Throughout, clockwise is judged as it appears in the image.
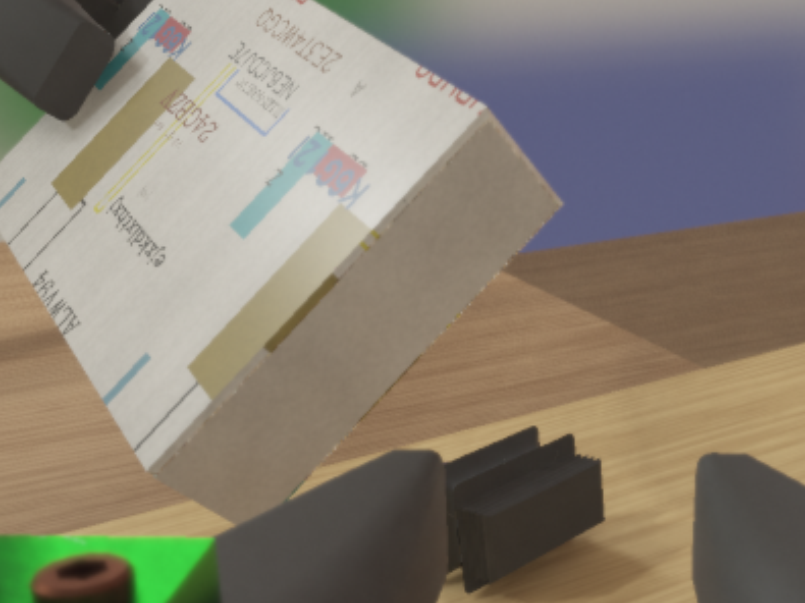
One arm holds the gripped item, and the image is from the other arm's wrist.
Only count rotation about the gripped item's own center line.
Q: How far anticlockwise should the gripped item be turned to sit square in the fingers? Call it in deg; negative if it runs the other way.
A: 11.2
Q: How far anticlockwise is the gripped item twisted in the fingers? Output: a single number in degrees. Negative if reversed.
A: -11.2
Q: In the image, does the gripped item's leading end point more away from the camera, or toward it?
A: toward
